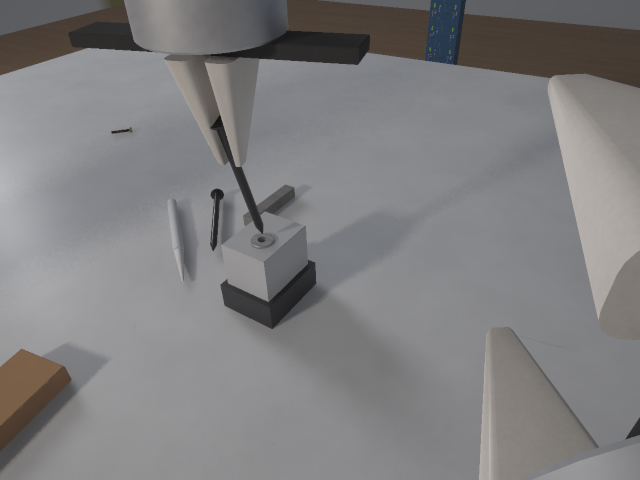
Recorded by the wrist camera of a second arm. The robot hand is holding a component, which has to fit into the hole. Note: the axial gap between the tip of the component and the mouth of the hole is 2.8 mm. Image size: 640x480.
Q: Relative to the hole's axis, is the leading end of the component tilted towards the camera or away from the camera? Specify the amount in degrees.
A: Away, 9 degrees
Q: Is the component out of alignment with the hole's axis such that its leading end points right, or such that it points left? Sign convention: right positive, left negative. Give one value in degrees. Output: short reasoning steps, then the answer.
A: Leading end at (262, 233)
50 mm back along its center line: (234, 161)
If it were straight, that would be at (252, 149)
The difference has a component of 18.9 px left
At about 2.13 px/mm, that's 18.9 / 2.13 = 8.9 mm
Its top leans asin(8.9 / 50) = 10° that way, so its leading end points right
Final answer: 10
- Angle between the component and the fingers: 14 degrees
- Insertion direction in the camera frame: [0.03, 0.80, 0.60]
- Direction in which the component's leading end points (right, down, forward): [0.18, 0.66, 0.73]
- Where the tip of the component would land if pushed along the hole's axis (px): (263, 237)
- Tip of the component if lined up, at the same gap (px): (261, 235)
